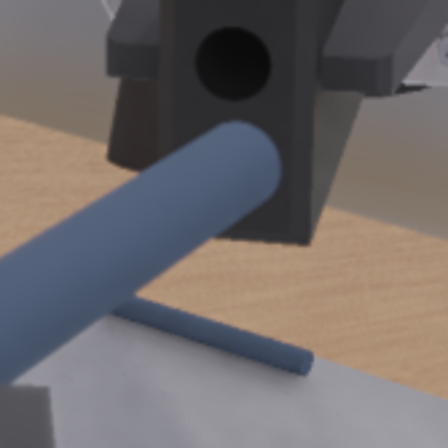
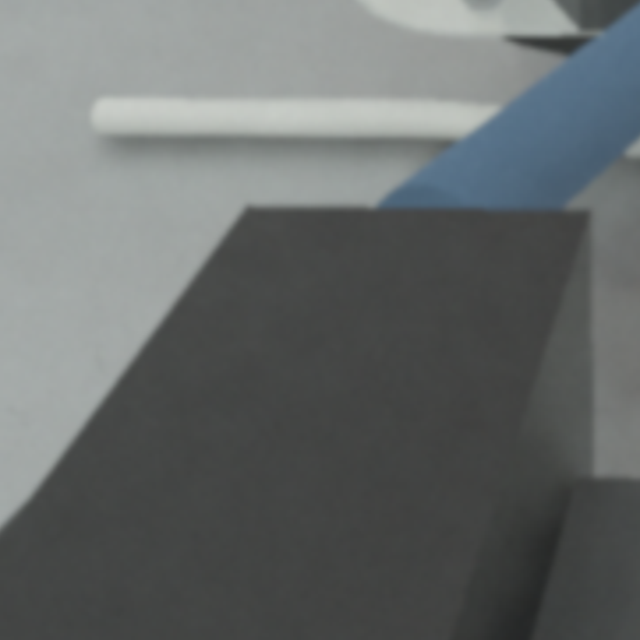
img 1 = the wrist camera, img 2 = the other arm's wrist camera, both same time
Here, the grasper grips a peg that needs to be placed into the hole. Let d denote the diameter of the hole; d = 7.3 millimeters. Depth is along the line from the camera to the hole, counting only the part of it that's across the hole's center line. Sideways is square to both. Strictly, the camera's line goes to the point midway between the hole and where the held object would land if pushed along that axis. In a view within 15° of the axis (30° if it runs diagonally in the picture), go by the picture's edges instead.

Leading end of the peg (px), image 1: [239, 164]
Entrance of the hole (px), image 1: [233, 64]
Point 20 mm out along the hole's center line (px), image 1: [195, 123]
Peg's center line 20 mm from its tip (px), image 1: [131, 235]
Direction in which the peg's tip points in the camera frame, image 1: [0.43, -0.19, 0.88]
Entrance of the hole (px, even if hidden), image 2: [433, 393]
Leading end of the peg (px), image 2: [426, 245]
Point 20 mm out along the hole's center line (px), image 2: [496, 245]
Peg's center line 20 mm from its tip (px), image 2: [557, 137]
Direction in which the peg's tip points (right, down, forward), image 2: [-0.22, 0.25, -0.94]
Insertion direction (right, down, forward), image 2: [0.02, 0.25, -0.97]
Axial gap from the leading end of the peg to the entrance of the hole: 24.8 mm
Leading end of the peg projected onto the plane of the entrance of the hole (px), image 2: [333, 428]
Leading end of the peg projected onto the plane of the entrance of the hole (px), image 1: [280, 85]

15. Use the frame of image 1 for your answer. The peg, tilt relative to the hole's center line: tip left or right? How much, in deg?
13 deg right

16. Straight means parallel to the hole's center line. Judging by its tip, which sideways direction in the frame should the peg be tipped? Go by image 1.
Left

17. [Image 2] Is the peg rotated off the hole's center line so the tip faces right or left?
Left

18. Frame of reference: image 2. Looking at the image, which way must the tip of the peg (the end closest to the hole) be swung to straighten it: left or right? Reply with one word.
right
